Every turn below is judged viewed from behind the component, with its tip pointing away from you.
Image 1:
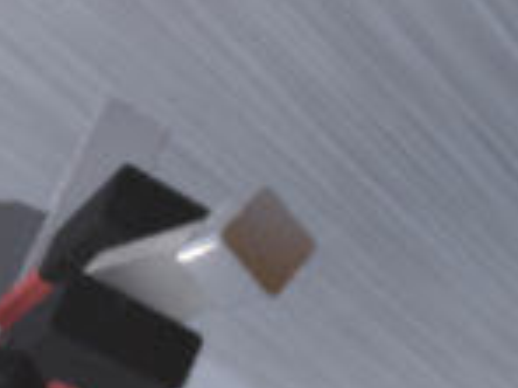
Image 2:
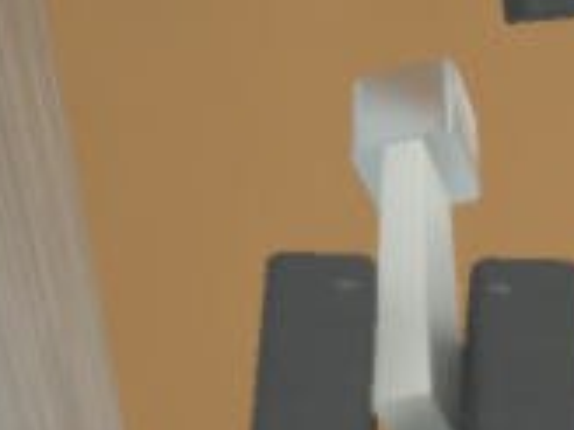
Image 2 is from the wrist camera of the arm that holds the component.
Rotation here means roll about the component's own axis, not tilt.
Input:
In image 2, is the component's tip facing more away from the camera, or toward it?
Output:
Away
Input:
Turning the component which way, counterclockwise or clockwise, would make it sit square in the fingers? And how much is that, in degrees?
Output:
18.4° clockwise
